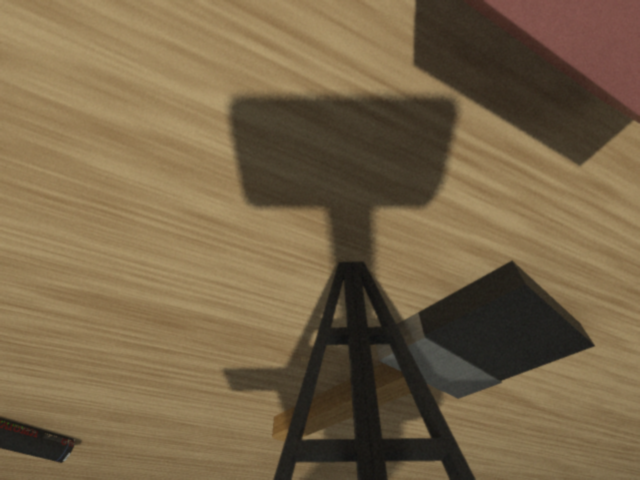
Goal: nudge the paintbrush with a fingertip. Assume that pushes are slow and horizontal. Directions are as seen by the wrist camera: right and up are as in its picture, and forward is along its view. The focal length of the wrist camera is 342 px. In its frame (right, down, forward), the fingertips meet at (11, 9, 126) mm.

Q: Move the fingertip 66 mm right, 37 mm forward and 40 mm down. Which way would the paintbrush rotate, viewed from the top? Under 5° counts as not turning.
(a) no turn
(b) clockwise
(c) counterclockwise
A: b
